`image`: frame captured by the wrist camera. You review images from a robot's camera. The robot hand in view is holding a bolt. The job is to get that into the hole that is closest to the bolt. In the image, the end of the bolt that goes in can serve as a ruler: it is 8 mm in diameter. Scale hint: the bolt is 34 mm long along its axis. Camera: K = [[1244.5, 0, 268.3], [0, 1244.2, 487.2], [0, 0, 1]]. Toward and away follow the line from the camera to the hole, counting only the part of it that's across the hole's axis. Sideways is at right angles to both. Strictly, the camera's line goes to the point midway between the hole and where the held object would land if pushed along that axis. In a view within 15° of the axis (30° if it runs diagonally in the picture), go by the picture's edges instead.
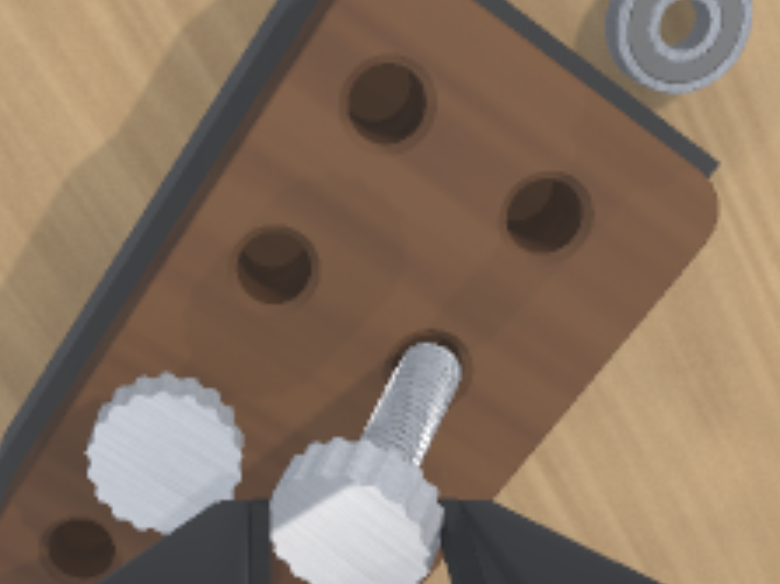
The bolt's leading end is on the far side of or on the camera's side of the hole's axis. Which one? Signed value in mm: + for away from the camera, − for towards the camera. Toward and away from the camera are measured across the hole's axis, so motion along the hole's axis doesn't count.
-1.7
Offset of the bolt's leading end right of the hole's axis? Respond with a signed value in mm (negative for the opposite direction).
0.7
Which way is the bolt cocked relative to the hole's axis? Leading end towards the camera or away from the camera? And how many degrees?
towards, 8 degrees
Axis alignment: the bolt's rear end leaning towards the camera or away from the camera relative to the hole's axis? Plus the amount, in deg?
away, 8 degrees
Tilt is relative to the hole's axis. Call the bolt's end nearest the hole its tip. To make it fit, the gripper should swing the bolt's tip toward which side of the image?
Left
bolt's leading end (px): [431, 367]
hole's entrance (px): [428, 372]
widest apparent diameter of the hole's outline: 73 px
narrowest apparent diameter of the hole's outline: 67 px
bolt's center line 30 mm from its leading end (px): [356, 519]
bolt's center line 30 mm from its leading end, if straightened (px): [466, 463]
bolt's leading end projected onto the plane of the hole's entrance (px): [428, 359]
